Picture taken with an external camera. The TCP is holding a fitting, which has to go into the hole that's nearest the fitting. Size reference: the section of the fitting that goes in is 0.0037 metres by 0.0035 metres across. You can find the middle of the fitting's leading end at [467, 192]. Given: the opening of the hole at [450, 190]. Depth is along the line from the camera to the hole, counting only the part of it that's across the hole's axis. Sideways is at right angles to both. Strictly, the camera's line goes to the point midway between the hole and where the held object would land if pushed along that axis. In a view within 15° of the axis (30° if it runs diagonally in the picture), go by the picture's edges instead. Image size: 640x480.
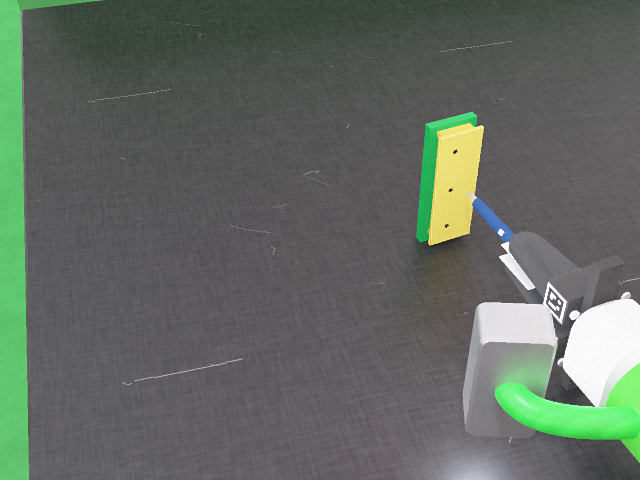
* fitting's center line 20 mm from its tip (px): [485, 212]
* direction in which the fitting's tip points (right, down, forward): [-0.40, -0.60, 0.69]
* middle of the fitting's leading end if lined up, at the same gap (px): [456, 196]
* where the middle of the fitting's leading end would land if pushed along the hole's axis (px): [461, 186]

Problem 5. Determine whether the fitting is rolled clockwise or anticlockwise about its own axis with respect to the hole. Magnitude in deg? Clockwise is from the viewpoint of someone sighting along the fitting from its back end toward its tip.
Unclear from this view: somewhere between 41° clockwise and 15° anticlockwise. I'd look again from closer, or from another side.
